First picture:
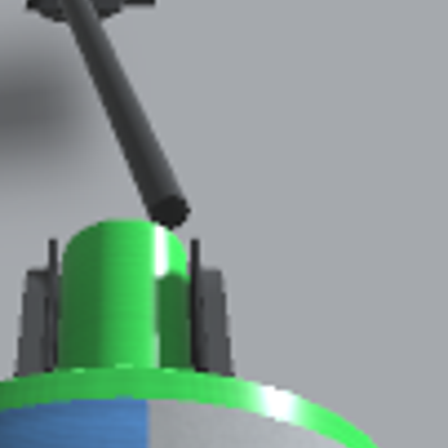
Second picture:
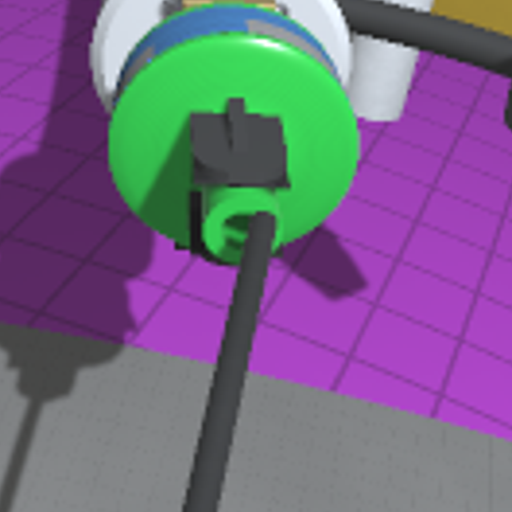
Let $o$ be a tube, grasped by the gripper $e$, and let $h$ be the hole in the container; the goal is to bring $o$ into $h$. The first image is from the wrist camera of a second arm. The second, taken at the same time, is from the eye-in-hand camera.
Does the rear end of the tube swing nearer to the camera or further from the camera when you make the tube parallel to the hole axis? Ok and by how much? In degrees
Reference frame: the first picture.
nearer, 11°
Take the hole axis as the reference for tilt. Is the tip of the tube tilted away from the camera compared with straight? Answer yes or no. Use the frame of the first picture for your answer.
no
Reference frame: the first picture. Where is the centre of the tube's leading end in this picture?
(169, 213)
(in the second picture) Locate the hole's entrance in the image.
(243, 231)
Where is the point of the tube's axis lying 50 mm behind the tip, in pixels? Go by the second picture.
(216, 436)
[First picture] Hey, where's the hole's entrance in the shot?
(124, 262)
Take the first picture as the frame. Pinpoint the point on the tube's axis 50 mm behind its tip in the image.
(95, 47)
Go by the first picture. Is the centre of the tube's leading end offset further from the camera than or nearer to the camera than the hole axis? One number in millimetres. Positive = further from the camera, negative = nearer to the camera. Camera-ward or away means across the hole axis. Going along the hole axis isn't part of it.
-3
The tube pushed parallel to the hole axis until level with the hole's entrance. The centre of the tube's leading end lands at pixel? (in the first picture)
(171, 244)
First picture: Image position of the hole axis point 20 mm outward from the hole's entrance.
(124, 153)
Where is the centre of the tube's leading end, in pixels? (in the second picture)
(264, 221)
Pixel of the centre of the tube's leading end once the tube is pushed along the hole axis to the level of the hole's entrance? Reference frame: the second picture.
(262, 207)
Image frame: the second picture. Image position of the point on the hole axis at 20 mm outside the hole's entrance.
(249, 288)
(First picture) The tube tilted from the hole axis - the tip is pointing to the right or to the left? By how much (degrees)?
right, 12°
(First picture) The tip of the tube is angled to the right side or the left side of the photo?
It is angled to the right side.
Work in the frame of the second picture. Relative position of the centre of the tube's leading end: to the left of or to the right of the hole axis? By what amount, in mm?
right, 4 mm
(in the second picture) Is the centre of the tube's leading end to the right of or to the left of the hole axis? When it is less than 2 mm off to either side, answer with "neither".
right
